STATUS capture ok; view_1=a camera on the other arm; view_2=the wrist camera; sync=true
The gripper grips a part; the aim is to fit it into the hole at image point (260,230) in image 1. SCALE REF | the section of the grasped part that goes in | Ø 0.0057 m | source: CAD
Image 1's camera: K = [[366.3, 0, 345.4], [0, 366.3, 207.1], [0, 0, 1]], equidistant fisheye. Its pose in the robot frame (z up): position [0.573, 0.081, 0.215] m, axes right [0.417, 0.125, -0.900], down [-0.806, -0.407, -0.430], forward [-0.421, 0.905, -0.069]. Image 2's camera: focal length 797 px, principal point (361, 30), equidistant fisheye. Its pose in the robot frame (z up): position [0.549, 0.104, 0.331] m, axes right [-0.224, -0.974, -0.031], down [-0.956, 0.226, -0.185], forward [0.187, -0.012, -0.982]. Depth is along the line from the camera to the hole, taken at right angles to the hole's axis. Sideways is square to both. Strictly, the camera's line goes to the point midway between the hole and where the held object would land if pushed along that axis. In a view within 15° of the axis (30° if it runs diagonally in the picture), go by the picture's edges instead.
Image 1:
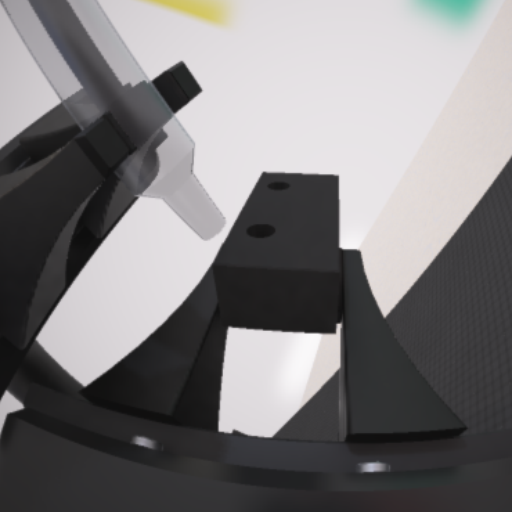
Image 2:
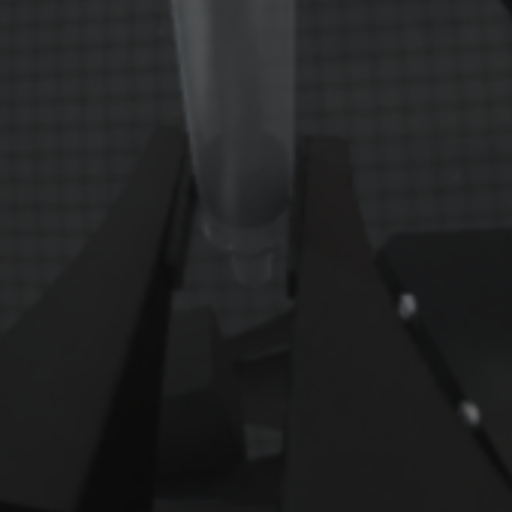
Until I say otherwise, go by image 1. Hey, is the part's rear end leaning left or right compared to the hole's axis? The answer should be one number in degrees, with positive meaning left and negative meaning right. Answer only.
32
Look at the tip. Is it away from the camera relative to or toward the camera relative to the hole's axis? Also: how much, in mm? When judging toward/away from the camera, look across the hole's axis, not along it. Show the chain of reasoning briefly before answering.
Image 1: tip at (214, 229), hole at (260, 230)
Image 2: tip at (253, 272), hole at (122, 378)
Let g be the gap along the axis, d the offset away from image 1's camera, and s the offset to the right in image 1
s ≈ -8.1 mm
In image 1 it looks 0.5 mm out along the axis: 0.88 g + 0.47 d + 0.03 s = 0.5
In image 2 it looks 21.3 mm across the axis (right is positive): -1.0 d + 0.01 s = 21.3
Solving: g = 12.3 mm, d = -21.4 mm
Final answer: toward, 21.4 mm
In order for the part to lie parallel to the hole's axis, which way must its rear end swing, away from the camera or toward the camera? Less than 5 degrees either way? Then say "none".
none
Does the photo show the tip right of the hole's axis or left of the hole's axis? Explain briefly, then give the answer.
Tip at (214, 229), hole at (260, 230)
Gap along the axis ≈ 12.3 mm
Pushed straight in, it lands at (223, 296)
Its miss has a component of 42.9 px left
Scale that way ≈ 5.27 px/mm
Offset = 42.9 / 5.27 = 8.1 mm
Final answer: left
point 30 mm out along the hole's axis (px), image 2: (48, 187)
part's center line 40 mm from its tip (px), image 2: (235, 40)
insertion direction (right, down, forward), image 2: [0.22, 0.96, 0.19]
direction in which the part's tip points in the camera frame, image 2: [-0.05, 0.77, 0.64]
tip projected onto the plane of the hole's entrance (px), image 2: (277, 348)
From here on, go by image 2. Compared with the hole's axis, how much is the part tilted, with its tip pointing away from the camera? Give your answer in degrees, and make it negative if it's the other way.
32
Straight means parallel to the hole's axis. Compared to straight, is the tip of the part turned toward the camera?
No
